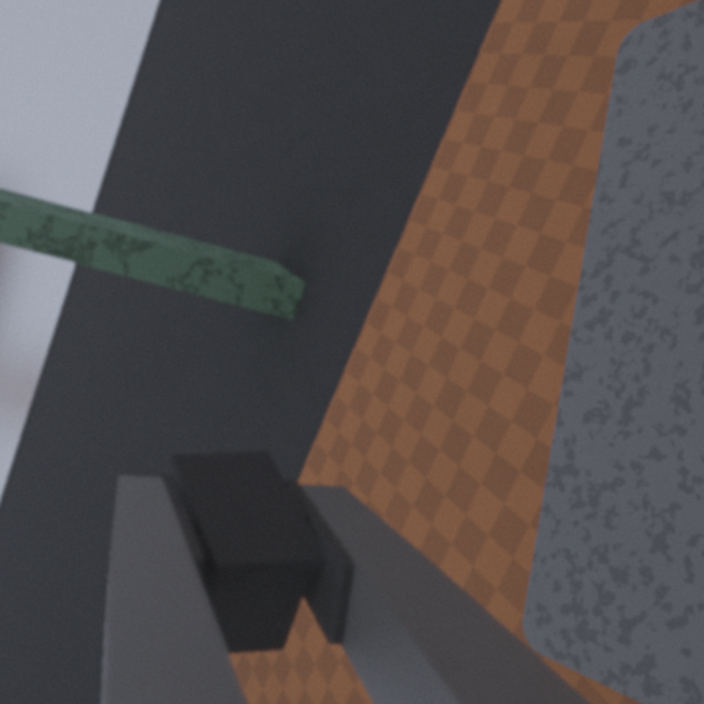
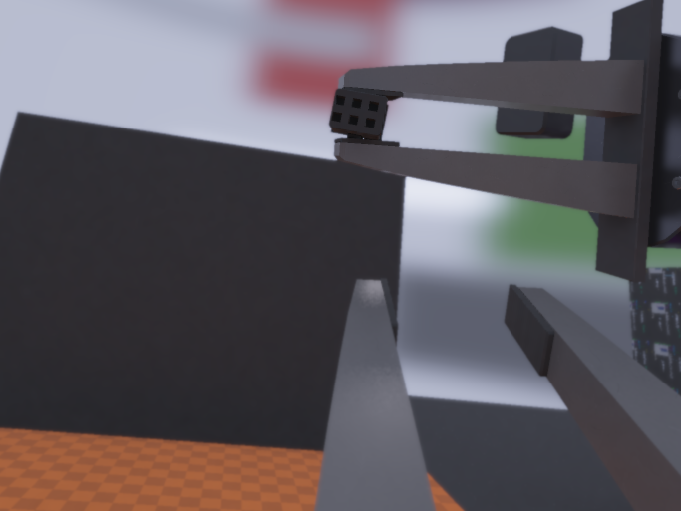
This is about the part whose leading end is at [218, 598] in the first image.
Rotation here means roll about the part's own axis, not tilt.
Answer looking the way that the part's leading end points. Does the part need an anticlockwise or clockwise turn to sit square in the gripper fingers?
clockwise
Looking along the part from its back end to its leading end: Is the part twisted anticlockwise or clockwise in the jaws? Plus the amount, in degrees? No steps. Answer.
8 deg anticlockwise
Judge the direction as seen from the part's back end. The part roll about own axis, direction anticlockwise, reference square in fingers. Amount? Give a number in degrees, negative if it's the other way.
+8
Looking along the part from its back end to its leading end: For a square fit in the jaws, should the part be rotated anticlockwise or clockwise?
clockwise
